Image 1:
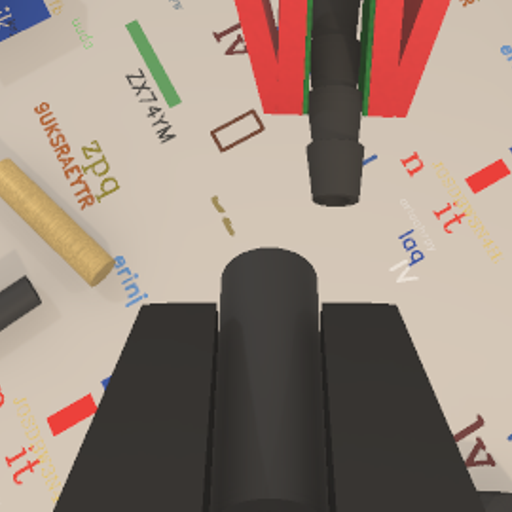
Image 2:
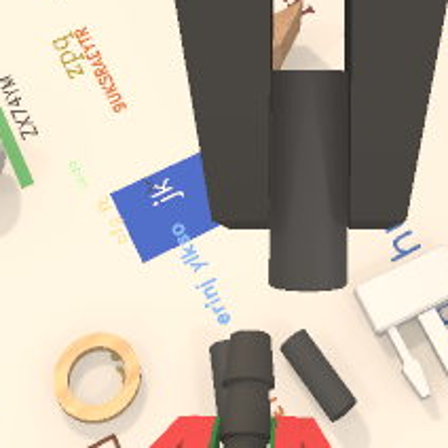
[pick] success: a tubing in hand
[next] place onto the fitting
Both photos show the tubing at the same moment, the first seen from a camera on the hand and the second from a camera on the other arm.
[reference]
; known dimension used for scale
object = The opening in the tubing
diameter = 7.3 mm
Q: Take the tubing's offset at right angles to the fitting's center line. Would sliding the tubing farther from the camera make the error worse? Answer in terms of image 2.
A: Yes
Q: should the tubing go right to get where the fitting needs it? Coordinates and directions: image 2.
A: no
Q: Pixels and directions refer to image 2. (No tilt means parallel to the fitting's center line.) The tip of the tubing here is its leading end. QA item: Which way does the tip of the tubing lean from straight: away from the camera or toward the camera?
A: The tip leans 30.6° away from the camera.
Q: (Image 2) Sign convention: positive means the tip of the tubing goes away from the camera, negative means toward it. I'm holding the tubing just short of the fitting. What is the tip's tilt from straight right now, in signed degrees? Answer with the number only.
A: 30.6
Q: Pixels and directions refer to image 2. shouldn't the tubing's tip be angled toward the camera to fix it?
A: yes
